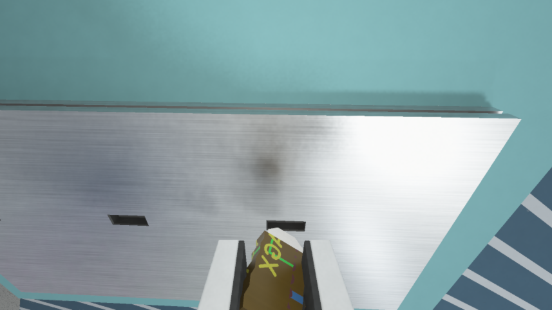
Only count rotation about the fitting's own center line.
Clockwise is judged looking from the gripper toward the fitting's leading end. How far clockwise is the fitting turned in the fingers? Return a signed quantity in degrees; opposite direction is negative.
29
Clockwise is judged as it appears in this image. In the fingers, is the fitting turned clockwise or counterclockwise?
clockwise
